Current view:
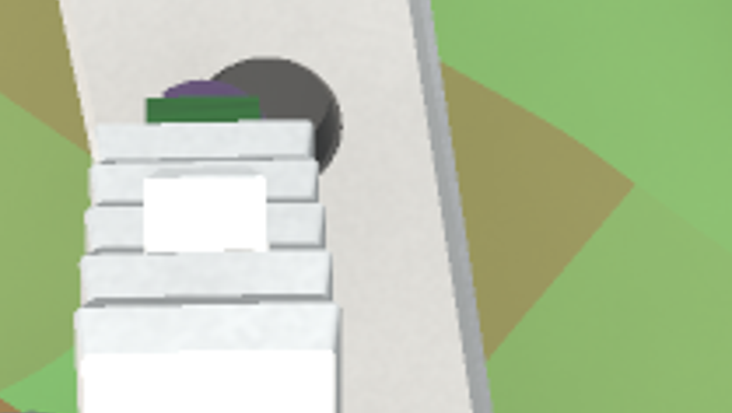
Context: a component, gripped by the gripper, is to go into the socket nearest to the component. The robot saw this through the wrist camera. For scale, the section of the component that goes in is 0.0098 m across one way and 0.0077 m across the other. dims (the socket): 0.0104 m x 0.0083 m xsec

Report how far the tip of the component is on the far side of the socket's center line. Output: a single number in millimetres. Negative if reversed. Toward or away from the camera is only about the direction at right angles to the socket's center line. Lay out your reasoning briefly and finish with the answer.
Tip at (203, 138), socket at (265, 127)
Gap along the axis ≈ 0.9 mm
Pushed straight in, it lands at (203, 132)
Its miss has a component of 1.6 px away from the camera
Scale that way ≈ 12.41 px/mm
Offset = 1.6 / 12.41 = 0.1 mm
Answer: 0.1
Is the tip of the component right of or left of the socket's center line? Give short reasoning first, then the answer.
Tip at (203, 138), socket at (265, 127)
Gap along the axis ≈ 0.9 mm
Pushed straight in, it lands at (203, 132)
Its miss has a component of 63.1 px left
Scale that way ≈ 13.64 px/mm
Offset = 63.1 / 13.64 = 4.6 mm
Answer: left
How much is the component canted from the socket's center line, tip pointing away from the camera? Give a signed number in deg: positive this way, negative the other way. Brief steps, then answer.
If it were straight, the component would be seen about 27° from end-on
It's seen about 27° from end-on
Its tail end leans 27 - 27 = 0°
Answer: 0
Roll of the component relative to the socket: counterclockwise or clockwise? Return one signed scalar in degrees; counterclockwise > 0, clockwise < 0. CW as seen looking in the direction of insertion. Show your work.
Across its tip, its midline runs from (153, 139) to (253, 137)
Matched to the socket, that would run from (153, 146) to (252, 130)
So it's rolled about 9° clockwise
Answer: -9
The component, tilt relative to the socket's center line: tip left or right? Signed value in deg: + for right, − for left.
0
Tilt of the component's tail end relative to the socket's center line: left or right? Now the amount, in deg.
0 degrees
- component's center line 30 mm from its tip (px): (208, 381)
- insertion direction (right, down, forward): [-0.01, -0.27, 0.96]
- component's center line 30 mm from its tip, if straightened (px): (208, 381)
